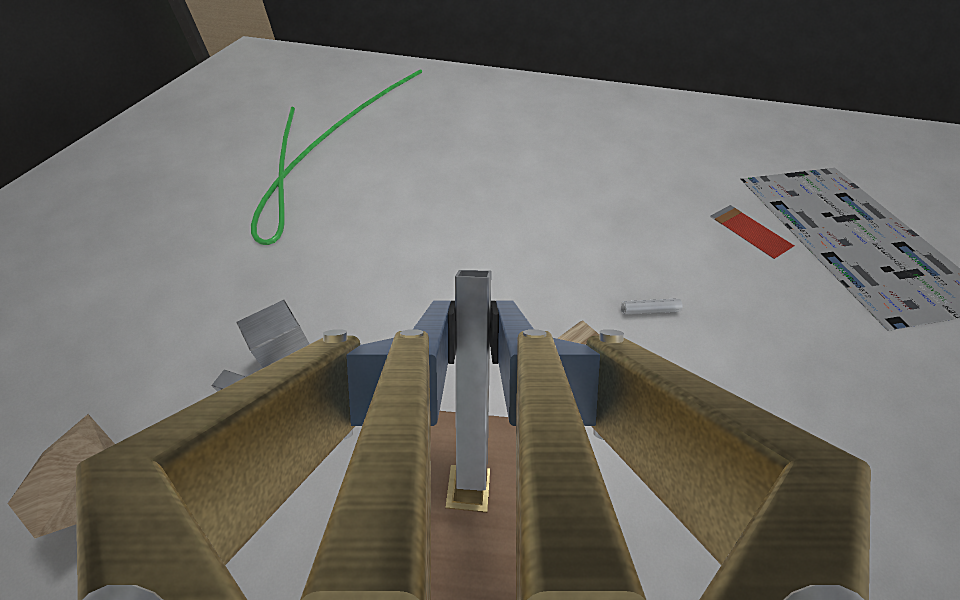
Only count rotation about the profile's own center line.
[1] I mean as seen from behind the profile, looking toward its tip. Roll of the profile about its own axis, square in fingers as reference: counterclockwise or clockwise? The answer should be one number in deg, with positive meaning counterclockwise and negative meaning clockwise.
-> -5
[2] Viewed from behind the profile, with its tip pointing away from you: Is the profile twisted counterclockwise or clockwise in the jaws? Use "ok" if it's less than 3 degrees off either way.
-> Clockwise
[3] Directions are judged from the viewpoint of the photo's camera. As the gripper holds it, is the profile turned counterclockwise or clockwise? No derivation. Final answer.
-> Clockwise
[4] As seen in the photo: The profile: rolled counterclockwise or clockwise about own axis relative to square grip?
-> Clockwise
